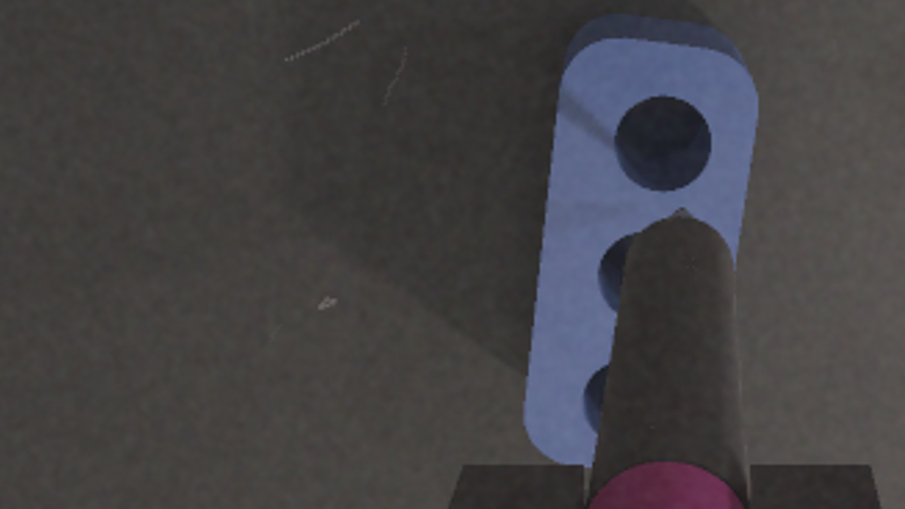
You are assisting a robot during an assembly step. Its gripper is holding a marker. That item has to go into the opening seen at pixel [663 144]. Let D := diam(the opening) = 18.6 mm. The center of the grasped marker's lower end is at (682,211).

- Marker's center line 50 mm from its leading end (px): (678,295)
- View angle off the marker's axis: 15°
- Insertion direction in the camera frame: [-0.06, -0.33, 0.94]
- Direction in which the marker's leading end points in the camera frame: [0.00, -0.33, 0.94]
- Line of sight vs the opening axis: 13°
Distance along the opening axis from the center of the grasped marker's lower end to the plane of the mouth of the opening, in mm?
Unclear when looking along the axis: roughly 0 to 14 mm. A look from the side would help.
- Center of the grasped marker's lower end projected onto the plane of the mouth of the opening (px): (680,201)
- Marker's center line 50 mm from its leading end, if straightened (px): (696,294)
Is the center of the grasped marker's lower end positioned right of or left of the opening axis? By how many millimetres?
Right, 3.3 mm
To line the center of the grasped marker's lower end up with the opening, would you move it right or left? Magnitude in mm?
Left, 3.3 mm
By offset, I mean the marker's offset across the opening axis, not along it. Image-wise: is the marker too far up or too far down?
Too far down
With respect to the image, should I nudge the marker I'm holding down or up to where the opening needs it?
up
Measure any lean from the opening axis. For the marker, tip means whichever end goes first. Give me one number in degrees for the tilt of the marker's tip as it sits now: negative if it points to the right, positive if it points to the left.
-3°
